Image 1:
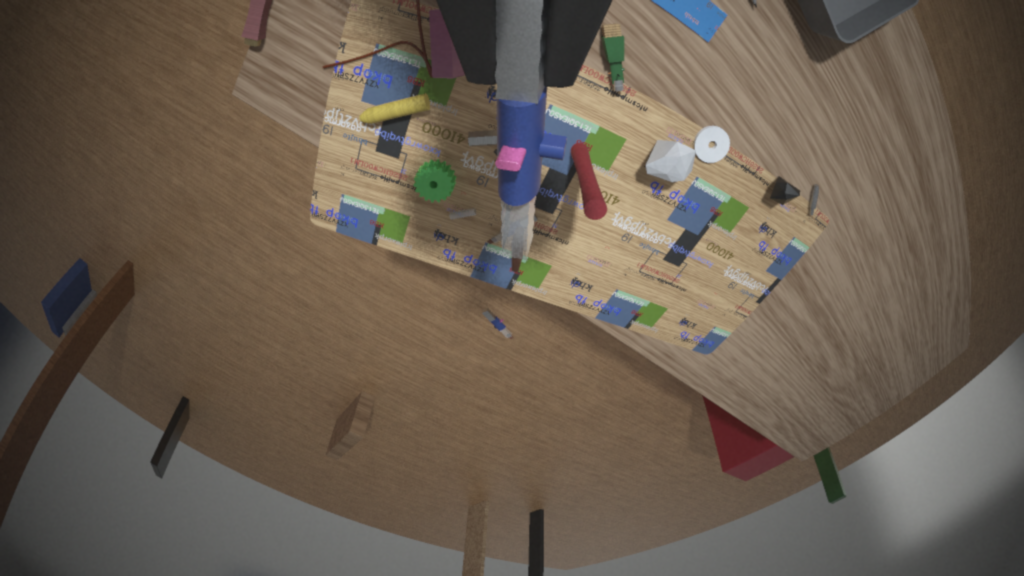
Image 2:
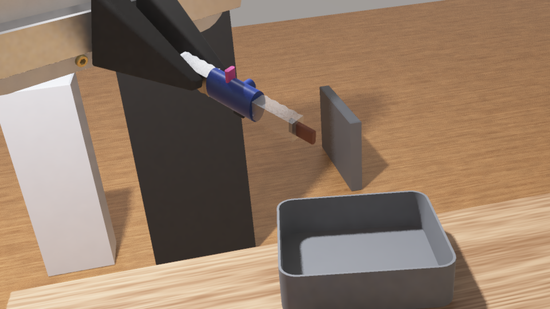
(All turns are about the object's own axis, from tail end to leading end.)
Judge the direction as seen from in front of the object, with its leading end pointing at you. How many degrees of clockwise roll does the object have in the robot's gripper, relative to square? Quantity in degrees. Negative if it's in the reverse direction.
-11
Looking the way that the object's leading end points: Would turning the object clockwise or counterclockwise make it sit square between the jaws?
Counterclockwise
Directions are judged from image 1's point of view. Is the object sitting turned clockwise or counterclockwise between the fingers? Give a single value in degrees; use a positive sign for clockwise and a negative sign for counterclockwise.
11
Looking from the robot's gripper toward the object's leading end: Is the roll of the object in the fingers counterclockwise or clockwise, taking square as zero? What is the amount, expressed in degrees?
Clockwise, 11°
